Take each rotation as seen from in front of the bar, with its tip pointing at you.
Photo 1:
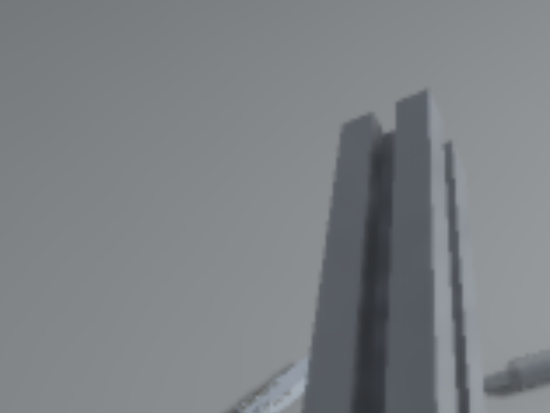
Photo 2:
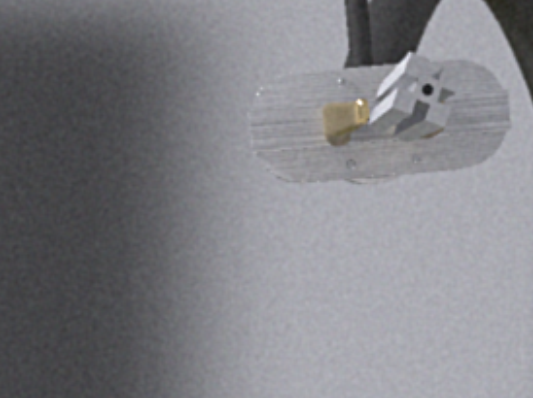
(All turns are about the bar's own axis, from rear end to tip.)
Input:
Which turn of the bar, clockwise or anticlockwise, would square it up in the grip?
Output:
anticlockwise

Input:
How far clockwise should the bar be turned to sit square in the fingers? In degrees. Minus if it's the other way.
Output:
-25
